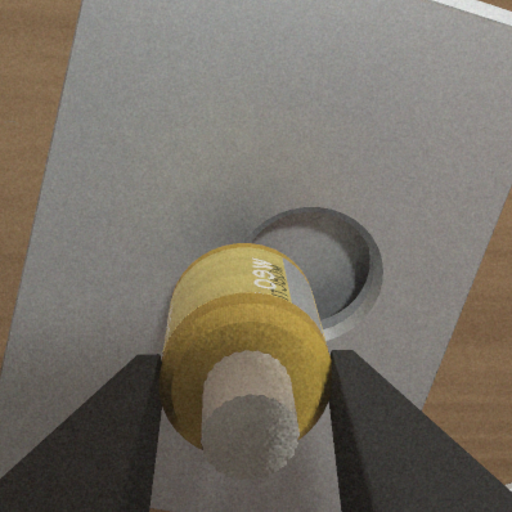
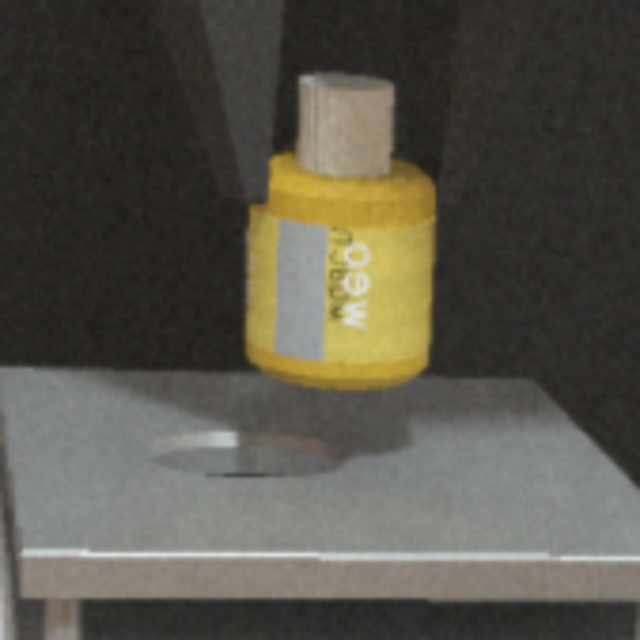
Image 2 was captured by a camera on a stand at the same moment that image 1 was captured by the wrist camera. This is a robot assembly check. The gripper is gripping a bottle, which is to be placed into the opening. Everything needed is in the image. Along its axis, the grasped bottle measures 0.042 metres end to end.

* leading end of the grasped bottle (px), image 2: (336, 369)
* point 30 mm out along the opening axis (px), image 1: (325, 357)
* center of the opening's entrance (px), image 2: (247, 454)
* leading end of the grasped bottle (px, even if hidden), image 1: (242, 305)
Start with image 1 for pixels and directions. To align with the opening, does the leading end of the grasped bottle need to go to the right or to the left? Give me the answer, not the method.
right
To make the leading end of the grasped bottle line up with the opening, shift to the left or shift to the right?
right
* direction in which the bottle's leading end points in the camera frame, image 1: [-0.13, -0.25, 0.96]
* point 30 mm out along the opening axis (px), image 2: (250, 248)
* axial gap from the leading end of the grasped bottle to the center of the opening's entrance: 0.0122 m
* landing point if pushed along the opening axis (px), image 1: (241, 276)
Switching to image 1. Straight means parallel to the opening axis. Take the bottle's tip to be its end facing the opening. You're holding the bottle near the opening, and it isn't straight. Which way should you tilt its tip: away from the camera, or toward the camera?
toward
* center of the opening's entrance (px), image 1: (308, 277)
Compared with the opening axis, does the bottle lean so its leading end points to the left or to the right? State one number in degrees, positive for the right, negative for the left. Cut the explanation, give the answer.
-1.4
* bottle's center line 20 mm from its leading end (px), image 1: (245, 358)
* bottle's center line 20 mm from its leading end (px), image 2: (341, 234)
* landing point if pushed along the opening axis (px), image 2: (334, 451)
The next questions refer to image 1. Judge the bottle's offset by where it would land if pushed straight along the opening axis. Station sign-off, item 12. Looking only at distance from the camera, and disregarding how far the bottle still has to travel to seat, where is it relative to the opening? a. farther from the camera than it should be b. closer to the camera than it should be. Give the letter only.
b
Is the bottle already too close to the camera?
Yes
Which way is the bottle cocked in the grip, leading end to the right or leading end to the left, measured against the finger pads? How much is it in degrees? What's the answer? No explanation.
left, 1.9°
